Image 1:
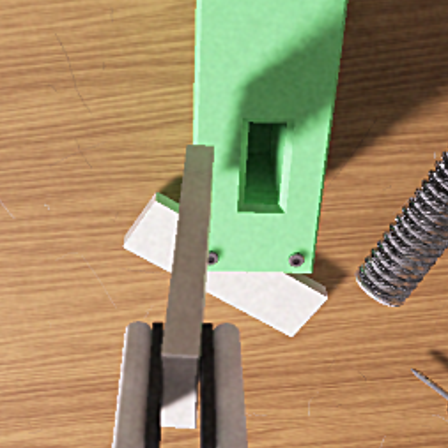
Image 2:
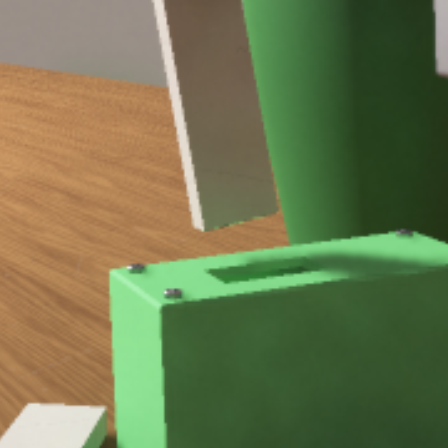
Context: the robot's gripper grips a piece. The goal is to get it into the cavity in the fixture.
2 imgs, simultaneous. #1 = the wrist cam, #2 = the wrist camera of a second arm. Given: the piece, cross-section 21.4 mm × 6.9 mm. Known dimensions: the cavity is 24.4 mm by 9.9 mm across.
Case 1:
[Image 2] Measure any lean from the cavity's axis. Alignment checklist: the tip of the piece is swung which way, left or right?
right

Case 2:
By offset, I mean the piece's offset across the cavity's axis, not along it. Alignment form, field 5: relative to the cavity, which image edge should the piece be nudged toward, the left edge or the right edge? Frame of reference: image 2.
Right edge

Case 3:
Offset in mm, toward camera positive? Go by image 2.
-16.1 mm
